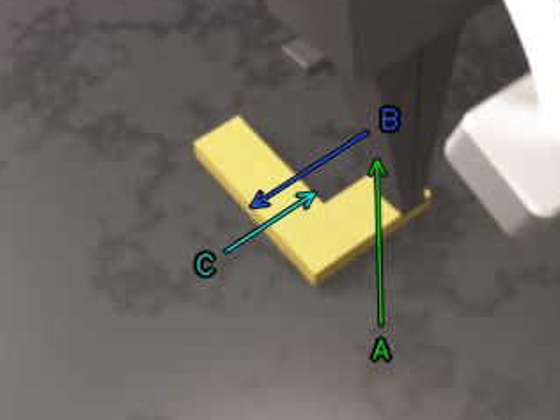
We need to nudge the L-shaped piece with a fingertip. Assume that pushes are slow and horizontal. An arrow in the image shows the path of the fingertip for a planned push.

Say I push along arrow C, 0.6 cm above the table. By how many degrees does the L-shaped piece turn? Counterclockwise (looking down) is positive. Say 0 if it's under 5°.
0
